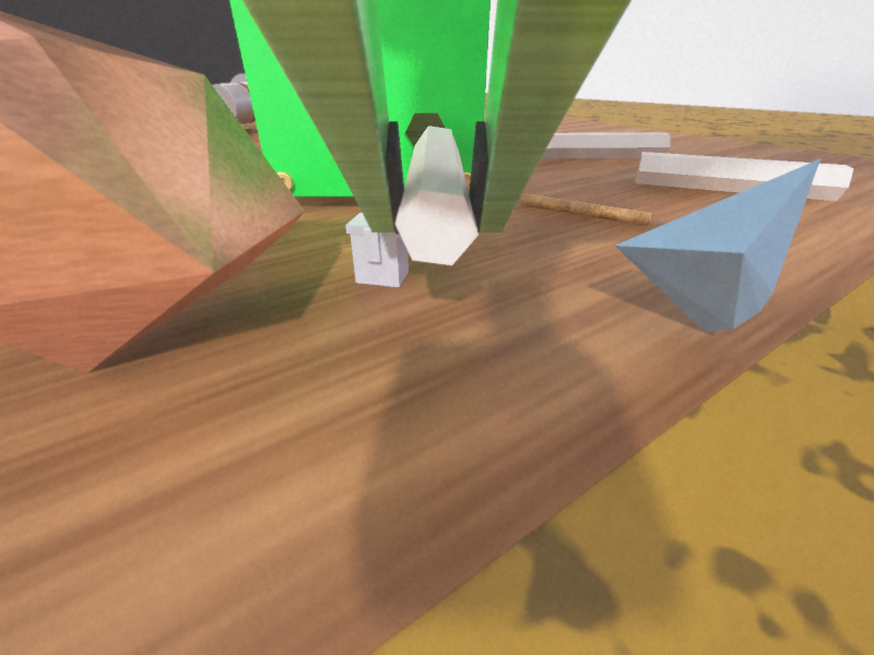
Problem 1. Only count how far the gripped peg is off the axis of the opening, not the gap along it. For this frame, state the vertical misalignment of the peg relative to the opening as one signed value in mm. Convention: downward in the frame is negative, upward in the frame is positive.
-2.5 mm
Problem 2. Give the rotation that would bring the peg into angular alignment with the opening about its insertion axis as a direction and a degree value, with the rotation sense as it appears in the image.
anticlockwise 8 deg
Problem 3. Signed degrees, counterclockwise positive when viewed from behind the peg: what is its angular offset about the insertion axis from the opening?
-8
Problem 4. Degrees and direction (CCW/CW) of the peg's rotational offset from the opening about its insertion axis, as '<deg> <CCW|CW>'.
8 CW
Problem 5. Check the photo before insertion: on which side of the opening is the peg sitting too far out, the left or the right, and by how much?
The right, 3.5 mm
